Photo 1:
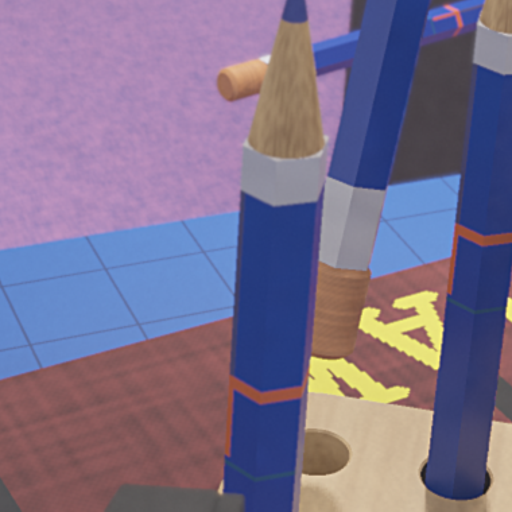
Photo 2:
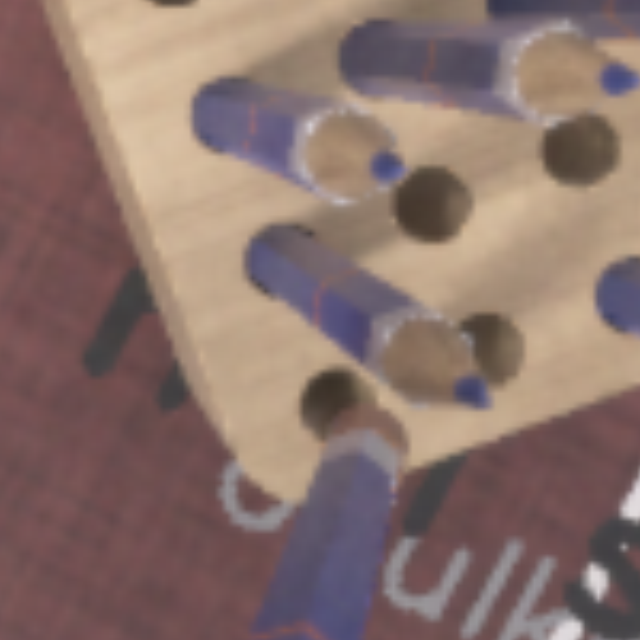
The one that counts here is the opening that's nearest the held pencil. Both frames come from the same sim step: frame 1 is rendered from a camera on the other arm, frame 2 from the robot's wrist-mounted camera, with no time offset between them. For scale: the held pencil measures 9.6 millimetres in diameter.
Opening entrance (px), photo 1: [314, 451]
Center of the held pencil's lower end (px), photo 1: [319, 349]
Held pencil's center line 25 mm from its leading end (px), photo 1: [358, 180]
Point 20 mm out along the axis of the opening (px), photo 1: [324, 334]
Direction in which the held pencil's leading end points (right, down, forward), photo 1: [-0.22, 0.97, 0.12]
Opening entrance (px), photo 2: [339, 406]
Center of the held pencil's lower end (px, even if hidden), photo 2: [368, 441]
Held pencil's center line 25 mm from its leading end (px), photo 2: [353, 491]
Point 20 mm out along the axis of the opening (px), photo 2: [374, 440]
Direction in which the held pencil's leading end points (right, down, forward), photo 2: [0.31, -0.05, 0.95]
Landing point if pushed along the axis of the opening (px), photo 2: [338, 411]
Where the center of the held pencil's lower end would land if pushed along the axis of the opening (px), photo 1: [311, 449]
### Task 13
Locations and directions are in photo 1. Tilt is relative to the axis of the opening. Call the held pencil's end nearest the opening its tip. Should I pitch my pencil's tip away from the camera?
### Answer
Yes.
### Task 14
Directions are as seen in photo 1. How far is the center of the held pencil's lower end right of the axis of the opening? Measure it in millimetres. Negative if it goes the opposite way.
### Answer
-1
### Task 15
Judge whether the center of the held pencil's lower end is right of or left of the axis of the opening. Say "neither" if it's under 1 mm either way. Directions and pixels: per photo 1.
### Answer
neither
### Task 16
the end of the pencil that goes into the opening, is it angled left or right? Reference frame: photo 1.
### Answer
left
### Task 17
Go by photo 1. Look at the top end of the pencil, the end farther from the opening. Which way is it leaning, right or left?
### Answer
Right
